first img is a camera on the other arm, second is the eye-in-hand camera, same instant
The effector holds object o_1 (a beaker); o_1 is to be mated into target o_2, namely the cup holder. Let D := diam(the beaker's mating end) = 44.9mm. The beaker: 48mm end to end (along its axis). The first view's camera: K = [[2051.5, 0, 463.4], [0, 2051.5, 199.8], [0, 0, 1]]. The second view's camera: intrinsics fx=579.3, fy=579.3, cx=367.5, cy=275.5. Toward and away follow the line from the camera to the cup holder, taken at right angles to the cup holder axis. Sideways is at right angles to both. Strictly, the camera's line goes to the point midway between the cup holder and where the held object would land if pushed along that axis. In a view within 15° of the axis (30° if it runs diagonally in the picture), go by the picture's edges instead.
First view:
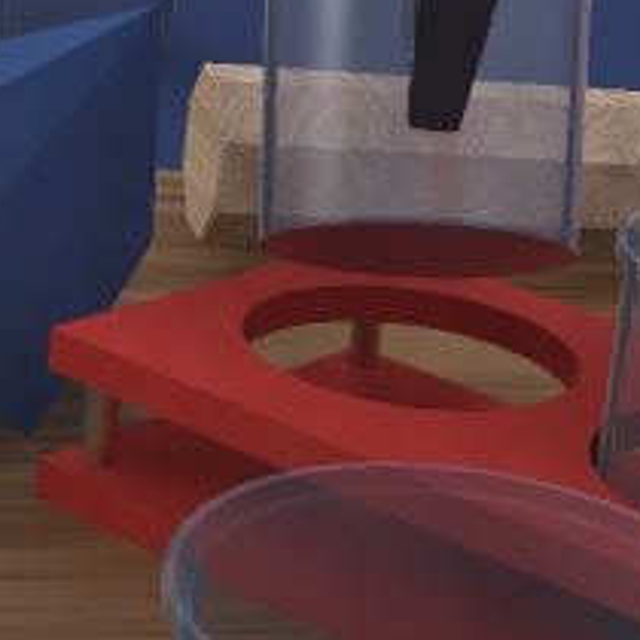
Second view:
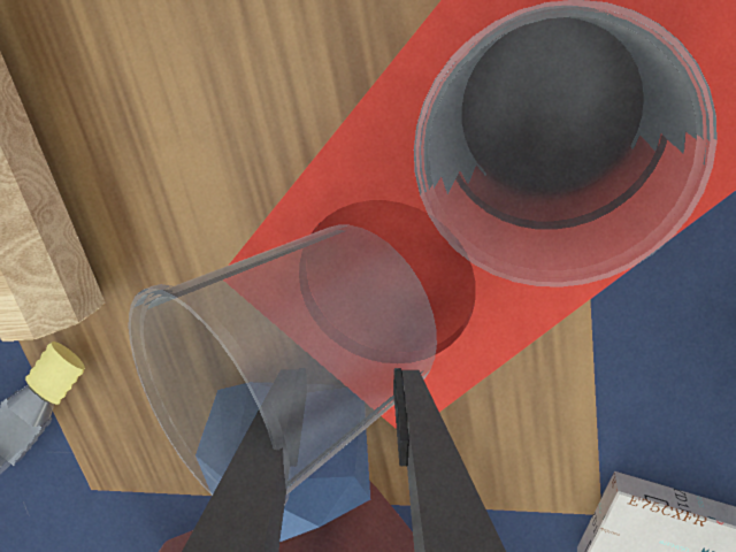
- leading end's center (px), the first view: (417, 252)
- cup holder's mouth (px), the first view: (411, 343)
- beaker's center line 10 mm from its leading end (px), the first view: (420, 183)
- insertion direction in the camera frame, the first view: [-0.14, 0.95, 0.27]
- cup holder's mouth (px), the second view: (384, 286)
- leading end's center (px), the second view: (363, 310)
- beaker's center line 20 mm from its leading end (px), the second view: (304, 345)
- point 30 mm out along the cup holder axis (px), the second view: (354, 345)
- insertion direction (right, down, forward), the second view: [0.25, -0.42, 0.87]
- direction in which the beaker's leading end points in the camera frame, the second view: [0.67, -0.36, 0.65]
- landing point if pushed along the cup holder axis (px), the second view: (376, 288)
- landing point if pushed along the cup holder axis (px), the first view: (405, 337)
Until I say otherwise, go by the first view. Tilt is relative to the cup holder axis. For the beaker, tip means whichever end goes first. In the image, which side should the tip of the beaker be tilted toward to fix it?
Left
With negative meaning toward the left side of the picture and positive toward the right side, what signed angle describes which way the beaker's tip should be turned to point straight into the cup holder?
-6°
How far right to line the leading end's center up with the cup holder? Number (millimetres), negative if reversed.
1
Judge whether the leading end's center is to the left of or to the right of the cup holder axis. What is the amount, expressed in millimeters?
left, 1 mm
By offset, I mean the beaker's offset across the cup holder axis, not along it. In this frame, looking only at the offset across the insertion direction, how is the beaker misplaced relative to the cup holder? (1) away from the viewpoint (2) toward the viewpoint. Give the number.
1
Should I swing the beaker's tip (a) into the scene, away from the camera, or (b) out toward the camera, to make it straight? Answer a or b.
a
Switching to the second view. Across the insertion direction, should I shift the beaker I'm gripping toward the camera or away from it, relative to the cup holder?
I should shift it toward the camera.
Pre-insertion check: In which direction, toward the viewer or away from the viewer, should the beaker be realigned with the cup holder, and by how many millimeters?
Toward the viewer, 2 mm
